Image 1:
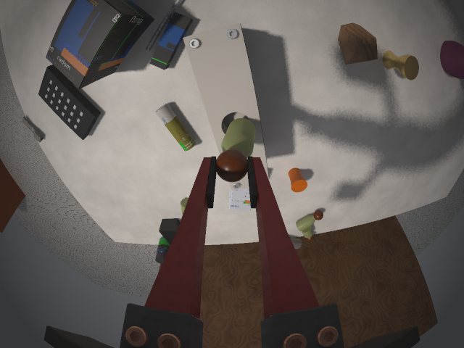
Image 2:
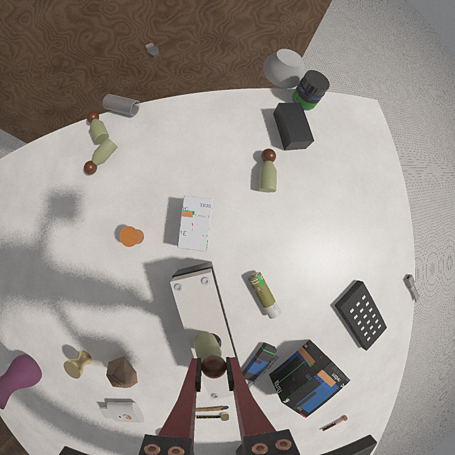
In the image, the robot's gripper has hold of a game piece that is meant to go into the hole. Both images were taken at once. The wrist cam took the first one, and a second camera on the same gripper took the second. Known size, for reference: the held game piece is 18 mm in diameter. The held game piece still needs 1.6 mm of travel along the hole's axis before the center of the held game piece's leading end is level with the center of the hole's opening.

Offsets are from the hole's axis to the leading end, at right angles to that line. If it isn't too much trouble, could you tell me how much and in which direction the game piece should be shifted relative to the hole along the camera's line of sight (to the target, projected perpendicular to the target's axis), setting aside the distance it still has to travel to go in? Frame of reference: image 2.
2.3 mm away from the camera
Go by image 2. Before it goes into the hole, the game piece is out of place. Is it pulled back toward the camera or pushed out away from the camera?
Pulled back
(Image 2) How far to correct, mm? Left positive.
-3.9 mm
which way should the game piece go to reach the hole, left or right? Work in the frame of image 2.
right
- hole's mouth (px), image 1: [236, 125]
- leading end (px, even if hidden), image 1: [242, 130]
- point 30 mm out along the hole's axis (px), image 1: [237, 150]
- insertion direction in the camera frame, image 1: [0.00, -0.65, 0.76]
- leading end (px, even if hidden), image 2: [204, 341]
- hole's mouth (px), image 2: [209, 343]
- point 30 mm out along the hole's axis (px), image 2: [209, 363]
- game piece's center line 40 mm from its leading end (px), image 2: [214, 368]
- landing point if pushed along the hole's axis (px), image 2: [204, 340]
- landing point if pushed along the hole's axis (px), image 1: [241, 129]
